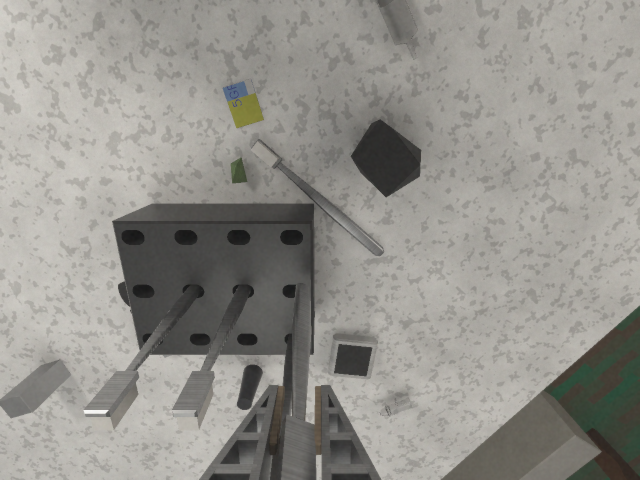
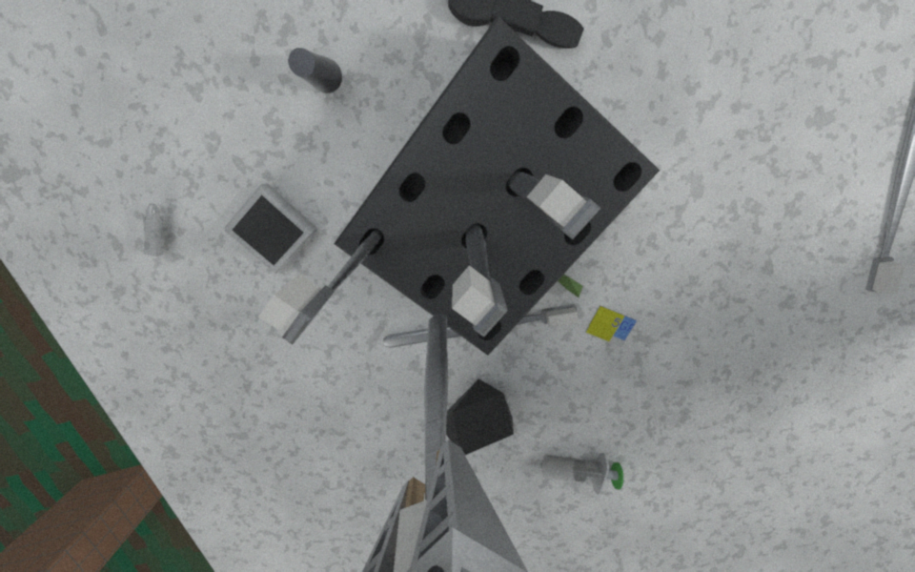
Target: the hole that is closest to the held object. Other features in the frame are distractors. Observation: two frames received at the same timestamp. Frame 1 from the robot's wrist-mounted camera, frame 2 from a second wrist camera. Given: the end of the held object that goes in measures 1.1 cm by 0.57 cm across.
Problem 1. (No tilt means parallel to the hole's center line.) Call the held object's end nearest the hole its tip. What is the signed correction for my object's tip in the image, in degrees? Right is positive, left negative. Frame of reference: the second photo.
2°
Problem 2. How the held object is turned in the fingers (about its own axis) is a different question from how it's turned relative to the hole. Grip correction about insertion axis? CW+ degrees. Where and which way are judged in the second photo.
-25°
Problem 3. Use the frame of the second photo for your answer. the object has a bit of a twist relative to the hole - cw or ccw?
cw
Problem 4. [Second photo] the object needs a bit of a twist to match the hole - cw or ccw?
ccw
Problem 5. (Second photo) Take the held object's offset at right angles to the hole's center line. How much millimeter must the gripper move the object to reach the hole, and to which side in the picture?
5.1 mm to the left
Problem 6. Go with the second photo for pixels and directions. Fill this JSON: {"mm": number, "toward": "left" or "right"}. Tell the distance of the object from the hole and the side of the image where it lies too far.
{"mm": 5.1, "toward": "right"}
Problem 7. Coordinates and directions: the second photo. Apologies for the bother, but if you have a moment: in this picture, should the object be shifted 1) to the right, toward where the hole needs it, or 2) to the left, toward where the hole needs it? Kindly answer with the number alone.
2
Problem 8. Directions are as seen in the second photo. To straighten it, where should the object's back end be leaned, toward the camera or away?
It should be leaned toward the camera.
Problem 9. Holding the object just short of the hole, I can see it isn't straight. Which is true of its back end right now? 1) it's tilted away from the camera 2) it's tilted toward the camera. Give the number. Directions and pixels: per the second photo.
1
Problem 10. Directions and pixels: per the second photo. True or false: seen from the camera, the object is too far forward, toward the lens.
False
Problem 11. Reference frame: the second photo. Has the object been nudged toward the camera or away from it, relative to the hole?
Away from it
